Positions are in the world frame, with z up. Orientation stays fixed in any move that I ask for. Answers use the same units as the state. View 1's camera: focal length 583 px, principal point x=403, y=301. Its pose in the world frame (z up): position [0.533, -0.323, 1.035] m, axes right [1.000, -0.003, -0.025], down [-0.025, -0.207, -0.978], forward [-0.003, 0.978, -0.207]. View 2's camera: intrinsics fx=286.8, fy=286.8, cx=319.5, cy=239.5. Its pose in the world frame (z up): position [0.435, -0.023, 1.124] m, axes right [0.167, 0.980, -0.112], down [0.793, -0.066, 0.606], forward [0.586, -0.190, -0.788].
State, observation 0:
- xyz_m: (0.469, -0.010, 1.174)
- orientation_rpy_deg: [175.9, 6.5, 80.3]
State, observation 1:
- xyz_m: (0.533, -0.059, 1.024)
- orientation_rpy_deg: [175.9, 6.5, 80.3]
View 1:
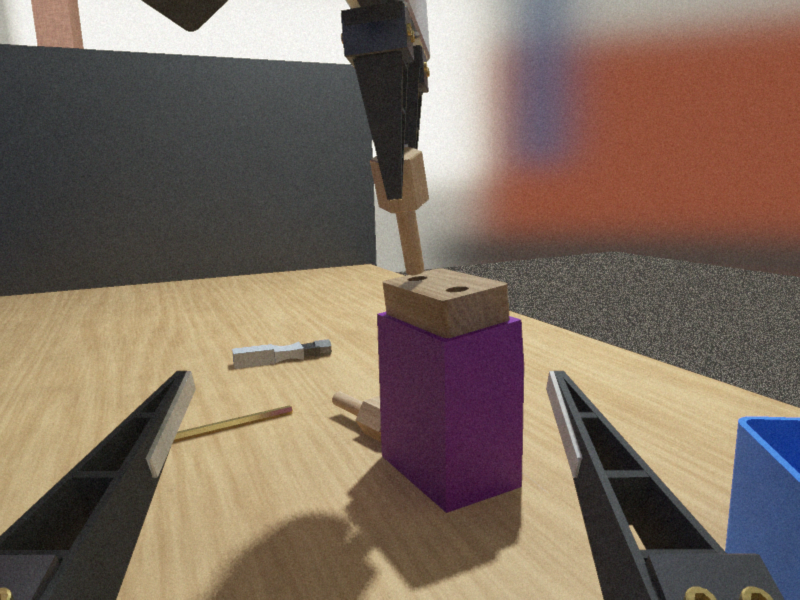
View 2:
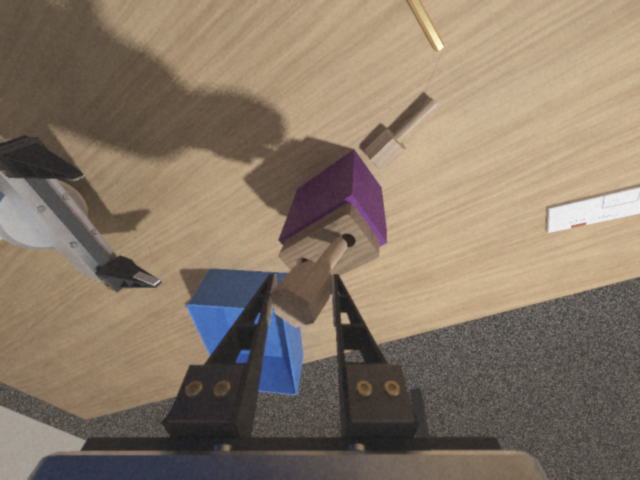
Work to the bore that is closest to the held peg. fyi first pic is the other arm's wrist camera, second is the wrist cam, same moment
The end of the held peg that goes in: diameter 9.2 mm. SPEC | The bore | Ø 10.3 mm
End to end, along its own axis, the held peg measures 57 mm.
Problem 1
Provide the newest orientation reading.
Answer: [175.9, 6.5, 80.3]
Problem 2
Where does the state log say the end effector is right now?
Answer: (0.533, -0.059, 1.024)
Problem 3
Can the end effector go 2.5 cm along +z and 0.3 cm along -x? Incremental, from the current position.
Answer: (-0.003, 0.000, 0.025)
